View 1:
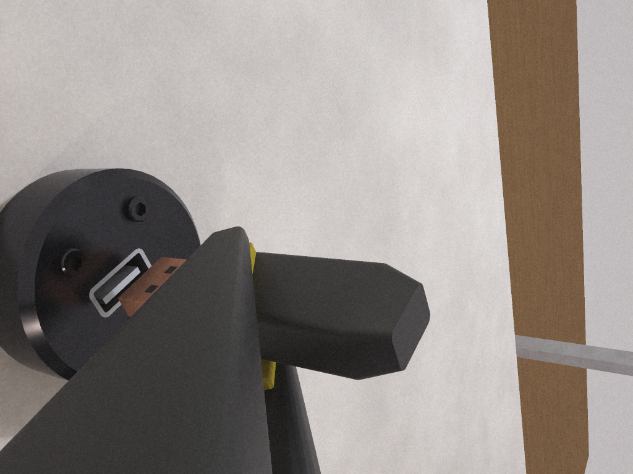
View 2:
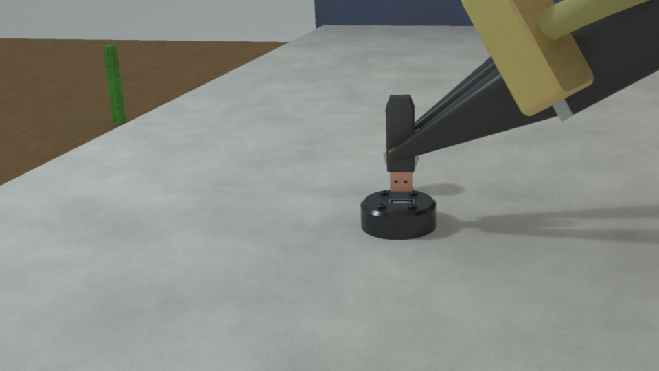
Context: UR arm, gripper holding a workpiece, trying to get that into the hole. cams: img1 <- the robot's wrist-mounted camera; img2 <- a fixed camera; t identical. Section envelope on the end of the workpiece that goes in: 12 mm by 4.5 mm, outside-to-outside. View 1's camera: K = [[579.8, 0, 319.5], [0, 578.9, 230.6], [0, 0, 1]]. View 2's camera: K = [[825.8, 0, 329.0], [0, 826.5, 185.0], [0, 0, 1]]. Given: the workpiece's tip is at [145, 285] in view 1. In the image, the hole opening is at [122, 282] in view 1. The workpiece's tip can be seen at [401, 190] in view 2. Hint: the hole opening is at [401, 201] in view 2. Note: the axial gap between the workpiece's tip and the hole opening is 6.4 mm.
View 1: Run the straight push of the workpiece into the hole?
Yes. It's lined up and straight, so slide it straight in.

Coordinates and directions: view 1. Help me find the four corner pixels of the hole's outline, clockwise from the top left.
[92, 293], [138, 251], [150, 271], [105, 313]

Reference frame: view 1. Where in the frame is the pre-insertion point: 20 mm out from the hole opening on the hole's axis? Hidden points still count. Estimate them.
[198, 293]

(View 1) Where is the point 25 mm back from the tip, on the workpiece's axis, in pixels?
[249, 301]

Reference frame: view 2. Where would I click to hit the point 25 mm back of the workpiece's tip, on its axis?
[400, 147]

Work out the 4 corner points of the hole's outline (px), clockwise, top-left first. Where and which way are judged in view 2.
[390, 199], [412, 199], [412, 202], [390, 202]

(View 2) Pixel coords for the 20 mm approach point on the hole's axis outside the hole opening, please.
[400, 167]

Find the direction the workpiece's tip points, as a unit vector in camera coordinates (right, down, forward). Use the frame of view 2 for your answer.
[0.04, 0.94, 0.33]

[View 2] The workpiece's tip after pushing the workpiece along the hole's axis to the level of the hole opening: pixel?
[401, 201]

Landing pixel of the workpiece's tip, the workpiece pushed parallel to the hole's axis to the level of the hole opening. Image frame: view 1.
[122, 282]
